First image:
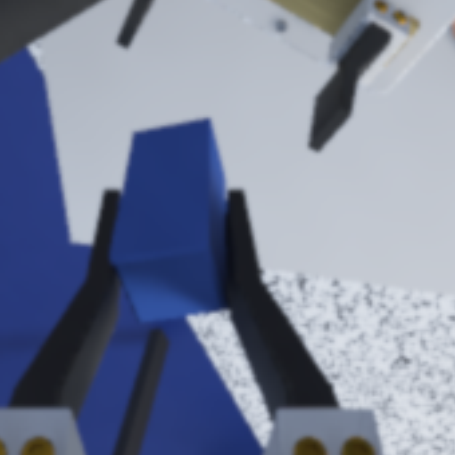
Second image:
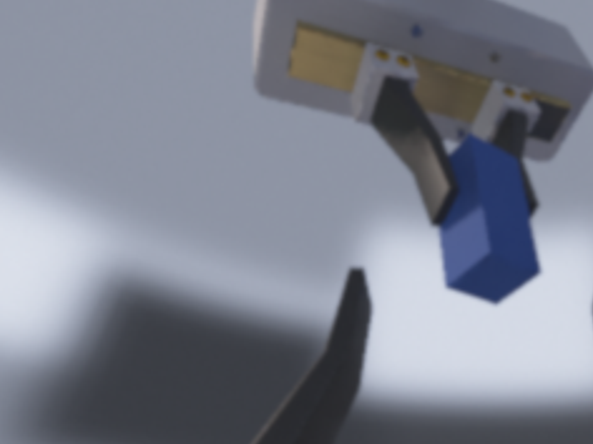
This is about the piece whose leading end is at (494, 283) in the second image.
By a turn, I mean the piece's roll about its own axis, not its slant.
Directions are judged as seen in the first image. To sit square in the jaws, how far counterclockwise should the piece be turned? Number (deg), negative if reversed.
-14
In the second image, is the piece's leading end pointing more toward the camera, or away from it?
toward
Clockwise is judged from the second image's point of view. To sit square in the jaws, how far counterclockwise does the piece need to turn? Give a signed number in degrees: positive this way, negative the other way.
14
